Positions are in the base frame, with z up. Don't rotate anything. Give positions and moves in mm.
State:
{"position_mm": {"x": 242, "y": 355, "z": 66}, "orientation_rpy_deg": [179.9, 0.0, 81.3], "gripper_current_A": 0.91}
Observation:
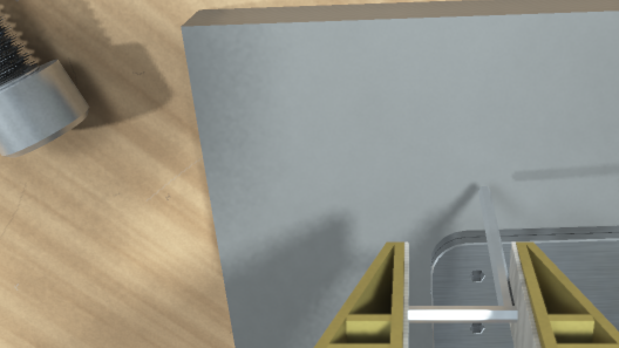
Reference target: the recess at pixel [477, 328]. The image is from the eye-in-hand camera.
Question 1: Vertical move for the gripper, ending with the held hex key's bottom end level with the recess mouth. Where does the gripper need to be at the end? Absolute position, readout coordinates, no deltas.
{"x": 242, "y": 355, "z": 66}
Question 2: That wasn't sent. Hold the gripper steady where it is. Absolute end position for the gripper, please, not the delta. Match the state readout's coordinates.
{"x": 242, "y": 355, "z": 66}
